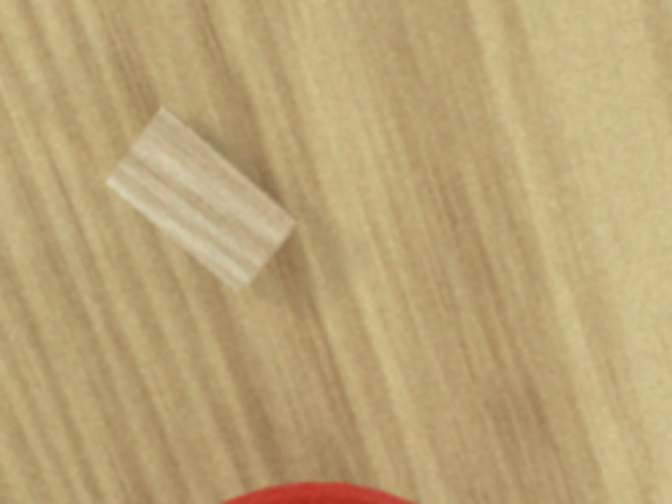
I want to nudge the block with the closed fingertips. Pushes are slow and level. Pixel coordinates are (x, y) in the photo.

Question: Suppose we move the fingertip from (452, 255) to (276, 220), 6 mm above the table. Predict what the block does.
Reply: It slides along with almost no turn.
